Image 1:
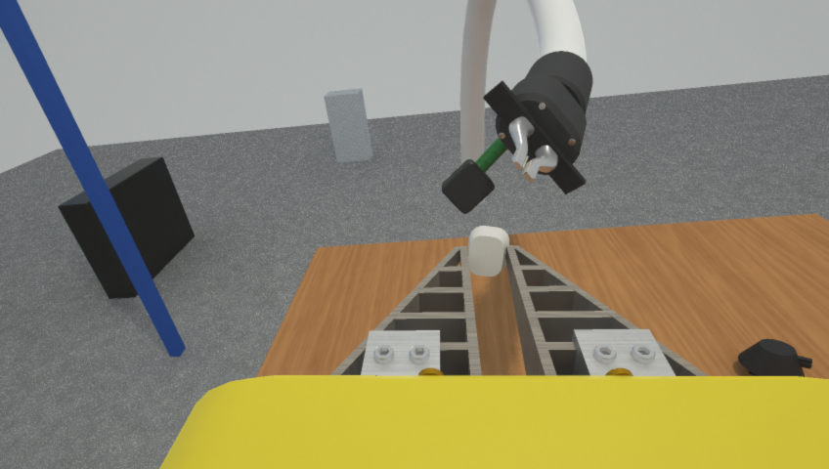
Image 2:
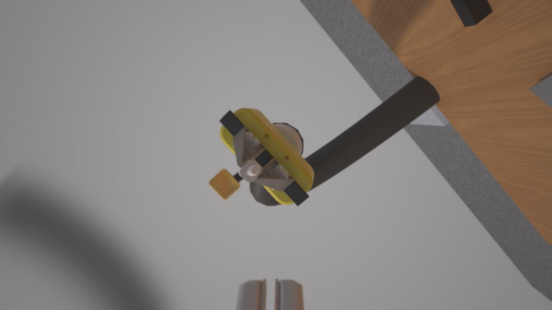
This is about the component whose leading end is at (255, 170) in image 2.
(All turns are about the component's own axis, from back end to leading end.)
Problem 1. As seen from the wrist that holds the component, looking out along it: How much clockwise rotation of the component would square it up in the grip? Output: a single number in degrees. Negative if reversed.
-8
